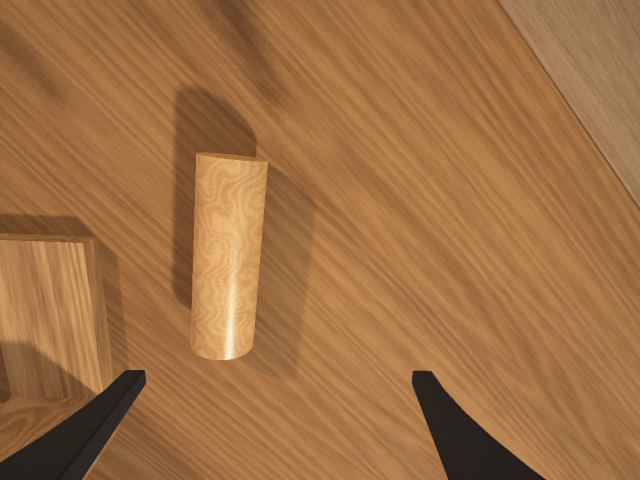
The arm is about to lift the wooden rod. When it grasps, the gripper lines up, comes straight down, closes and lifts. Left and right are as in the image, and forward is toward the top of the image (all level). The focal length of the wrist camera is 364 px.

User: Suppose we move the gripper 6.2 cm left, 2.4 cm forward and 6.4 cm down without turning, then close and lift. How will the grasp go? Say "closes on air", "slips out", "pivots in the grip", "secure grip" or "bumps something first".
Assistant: bumps something first
